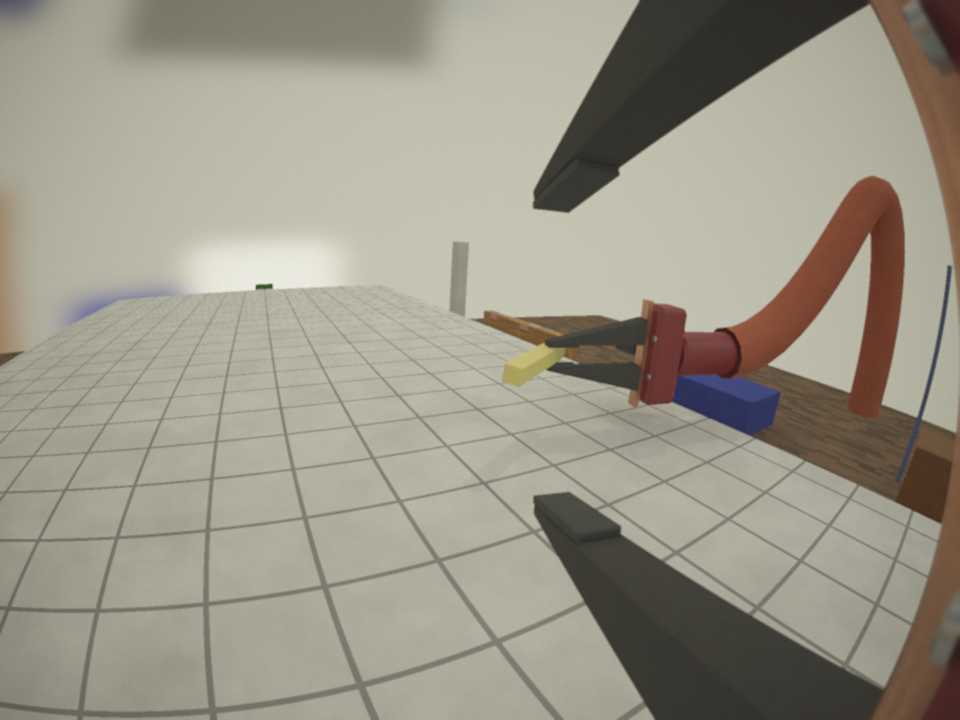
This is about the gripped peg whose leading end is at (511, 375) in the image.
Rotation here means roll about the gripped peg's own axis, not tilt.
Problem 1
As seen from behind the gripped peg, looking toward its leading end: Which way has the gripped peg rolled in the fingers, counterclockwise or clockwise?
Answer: Counterclockwise
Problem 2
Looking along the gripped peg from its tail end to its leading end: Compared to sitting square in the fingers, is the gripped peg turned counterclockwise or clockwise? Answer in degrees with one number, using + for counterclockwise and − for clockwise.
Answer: 7
